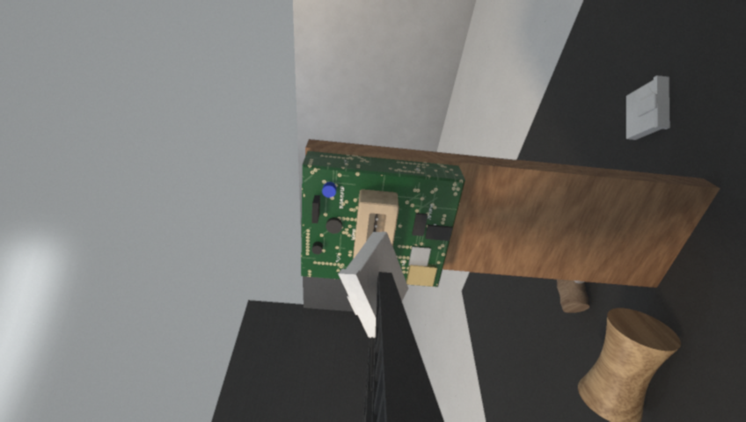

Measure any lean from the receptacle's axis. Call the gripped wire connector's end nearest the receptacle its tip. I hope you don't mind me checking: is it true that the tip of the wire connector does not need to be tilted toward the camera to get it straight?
Yes
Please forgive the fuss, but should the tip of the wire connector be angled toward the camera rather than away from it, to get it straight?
No
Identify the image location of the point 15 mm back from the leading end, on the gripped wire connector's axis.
(372, 292)
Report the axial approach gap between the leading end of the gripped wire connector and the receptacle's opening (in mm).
13.0
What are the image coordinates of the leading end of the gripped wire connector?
(391, 260)
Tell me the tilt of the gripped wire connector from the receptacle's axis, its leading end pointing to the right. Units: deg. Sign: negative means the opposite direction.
25.5
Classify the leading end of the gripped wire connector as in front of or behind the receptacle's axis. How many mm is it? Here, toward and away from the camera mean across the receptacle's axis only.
1.6 mm in front
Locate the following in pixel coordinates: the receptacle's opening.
(374, 242)
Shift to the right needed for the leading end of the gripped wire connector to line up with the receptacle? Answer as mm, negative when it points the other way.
-5.7
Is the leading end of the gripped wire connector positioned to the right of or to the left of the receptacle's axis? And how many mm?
5.7 mm right
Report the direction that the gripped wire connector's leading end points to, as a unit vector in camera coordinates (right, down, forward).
[0.43, -0.54, 0.72]
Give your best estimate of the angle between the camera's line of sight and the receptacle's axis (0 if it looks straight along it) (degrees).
35.6
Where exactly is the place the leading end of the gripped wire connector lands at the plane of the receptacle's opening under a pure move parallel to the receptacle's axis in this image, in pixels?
(390, 238)
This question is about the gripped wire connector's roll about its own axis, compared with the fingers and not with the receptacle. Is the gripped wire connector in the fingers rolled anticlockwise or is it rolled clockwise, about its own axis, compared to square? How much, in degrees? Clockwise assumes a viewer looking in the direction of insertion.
24.3° anticlockwise
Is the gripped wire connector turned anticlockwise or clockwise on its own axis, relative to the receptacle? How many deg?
26.0° anticlockwise
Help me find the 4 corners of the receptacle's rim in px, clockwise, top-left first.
(369, 212), (386, 214), (378, 269), (362, 268)
